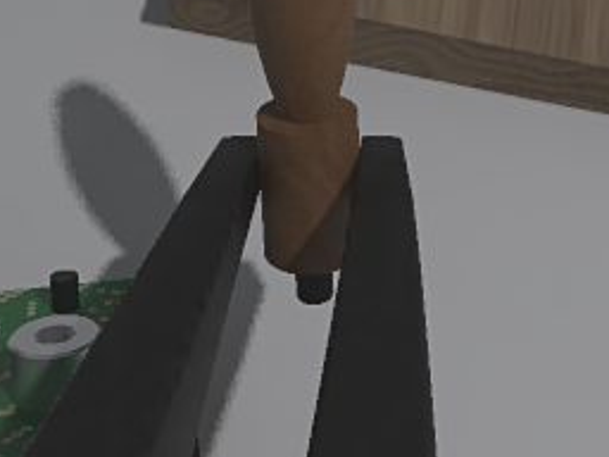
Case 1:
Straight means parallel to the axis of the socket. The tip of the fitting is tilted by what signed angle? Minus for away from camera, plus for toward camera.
-7°
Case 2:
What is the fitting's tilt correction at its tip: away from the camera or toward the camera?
The tip needs 7° toward the camera.
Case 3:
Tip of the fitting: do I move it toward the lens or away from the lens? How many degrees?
Toward the lens, 7°
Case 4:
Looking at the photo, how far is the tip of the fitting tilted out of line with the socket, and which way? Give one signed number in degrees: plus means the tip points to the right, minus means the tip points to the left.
2°
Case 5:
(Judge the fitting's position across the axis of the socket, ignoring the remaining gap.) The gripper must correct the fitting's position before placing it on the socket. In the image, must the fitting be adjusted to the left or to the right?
To the left
